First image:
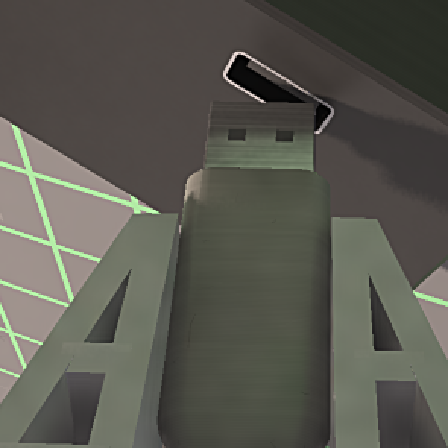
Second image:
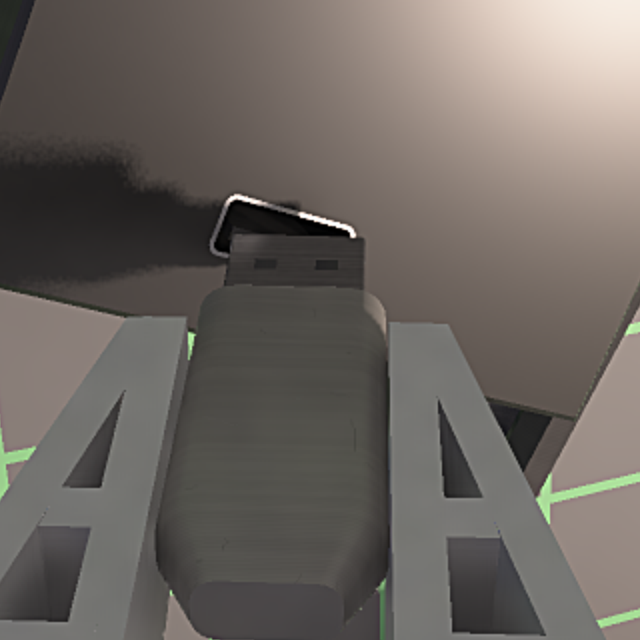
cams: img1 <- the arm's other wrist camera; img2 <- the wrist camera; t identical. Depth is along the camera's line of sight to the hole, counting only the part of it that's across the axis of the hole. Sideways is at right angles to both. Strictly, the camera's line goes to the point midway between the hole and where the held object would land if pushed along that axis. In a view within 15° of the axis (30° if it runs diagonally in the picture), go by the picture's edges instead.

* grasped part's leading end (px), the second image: [298, 256]
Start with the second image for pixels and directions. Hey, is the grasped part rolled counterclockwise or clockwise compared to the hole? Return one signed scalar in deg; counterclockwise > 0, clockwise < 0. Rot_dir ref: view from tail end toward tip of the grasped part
23.0
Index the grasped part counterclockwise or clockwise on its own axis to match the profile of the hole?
clockwise
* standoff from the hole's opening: 4.0 mm
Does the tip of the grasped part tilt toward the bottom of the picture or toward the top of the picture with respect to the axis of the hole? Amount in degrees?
up, 4.2 degrees
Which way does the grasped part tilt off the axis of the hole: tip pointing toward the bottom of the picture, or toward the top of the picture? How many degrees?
up, 4.2 degrees
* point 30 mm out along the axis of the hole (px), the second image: [408, 387]
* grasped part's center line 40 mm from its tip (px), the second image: [273, 537]
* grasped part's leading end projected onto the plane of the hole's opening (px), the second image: [284, 240]
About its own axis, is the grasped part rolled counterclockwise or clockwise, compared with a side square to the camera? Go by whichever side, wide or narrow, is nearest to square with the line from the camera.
counterclockwise
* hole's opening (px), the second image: [283, 240]
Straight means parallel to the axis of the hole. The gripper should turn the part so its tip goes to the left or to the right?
So the tip goes to the left.
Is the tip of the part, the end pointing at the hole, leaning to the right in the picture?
Yes
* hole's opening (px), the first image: [278, 92]
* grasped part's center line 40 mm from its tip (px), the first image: [244, 416]
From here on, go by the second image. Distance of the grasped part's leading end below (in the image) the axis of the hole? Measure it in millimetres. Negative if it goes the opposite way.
0.0
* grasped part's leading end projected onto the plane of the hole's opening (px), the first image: [276, 92]
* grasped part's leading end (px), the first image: [263, 115]
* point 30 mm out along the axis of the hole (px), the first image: [162, 289]
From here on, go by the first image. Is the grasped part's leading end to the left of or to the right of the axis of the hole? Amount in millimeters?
left, 0.2 mm
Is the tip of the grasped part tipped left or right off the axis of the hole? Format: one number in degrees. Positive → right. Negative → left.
-18.1
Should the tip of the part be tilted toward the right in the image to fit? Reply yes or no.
yes
